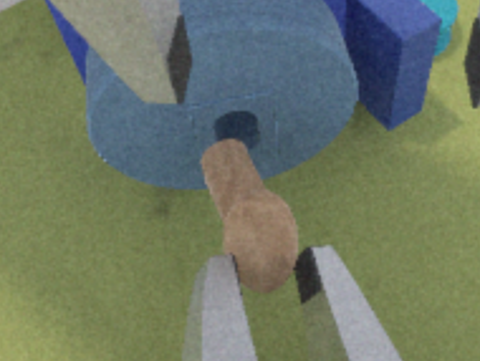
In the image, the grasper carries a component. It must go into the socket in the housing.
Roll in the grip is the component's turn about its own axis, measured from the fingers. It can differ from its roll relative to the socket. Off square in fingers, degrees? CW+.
-22°

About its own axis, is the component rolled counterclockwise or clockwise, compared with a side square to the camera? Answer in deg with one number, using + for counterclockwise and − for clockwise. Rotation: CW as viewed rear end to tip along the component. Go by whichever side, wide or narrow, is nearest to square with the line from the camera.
-8

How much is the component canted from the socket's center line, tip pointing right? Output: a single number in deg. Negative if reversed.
-12

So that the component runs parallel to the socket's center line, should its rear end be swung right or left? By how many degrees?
left, 12 degrees

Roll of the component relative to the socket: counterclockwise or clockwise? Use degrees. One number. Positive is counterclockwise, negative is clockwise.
-1

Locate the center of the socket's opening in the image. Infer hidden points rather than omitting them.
[237, 133]

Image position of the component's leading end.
[223, 161]

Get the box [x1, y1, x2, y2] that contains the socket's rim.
[212, 110, 260, 153]

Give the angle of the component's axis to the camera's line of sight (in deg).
58 degrees

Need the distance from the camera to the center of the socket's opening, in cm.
23.0 cm

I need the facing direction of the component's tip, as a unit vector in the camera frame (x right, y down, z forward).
[-0.43, -0.70, 0.57]

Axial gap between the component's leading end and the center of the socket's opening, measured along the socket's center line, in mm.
10.9 mm

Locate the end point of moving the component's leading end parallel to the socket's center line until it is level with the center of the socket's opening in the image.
[219, 136]

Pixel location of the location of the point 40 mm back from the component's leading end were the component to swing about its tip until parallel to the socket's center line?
[242, 270]
